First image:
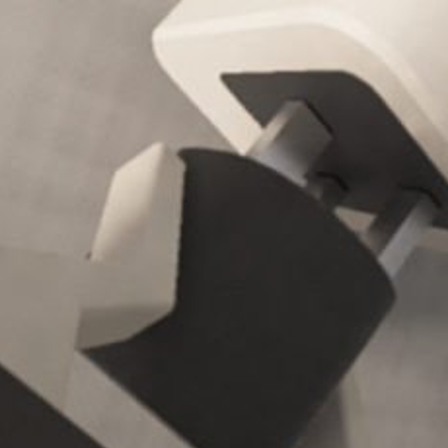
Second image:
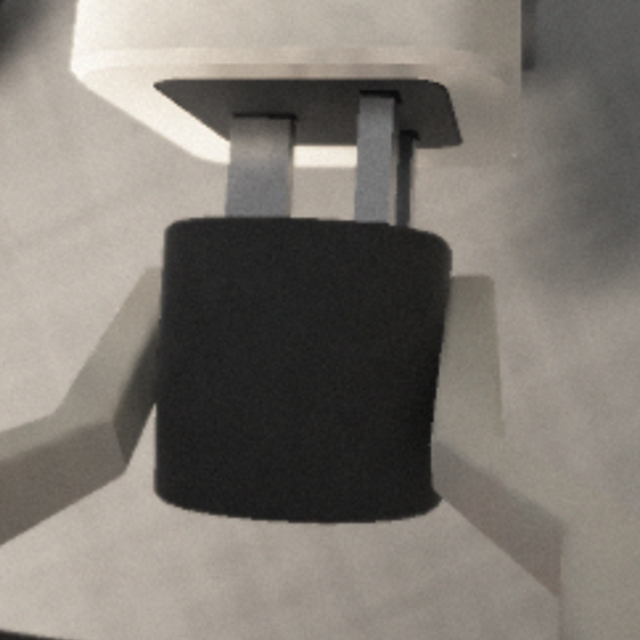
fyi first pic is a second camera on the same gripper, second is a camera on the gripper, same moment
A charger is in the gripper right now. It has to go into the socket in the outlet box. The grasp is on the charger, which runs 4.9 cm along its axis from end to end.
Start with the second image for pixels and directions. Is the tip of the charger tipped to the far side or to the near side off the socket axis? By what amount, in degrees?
0 degrees
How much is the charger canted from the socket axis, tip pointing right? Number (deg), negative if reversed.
1
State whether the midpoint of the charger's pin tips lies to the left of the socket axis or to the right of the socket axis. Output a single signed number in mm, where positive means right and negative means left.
0
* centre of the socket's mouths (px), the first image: (340, 149)
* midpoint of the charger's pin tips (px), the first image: (339, 149)
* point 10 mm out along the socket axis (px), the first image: (304, 196)
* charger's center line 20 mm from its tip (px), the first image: (264, 246)
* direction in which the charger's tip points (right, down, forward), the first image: [0.62, -0.72, 0.32]
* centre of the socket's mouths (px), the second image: (321, 117)
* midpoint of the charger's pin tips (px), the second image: (319, 119)
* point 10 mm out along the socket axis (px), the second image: (317, 193)
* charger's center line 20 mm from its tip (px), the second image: (311, 272)
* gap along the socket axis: 0 mm
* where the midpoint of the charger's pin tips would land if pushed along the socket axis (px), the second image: (320, 117)
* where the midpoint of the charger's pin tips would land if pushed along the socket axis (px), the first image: (340, 148)
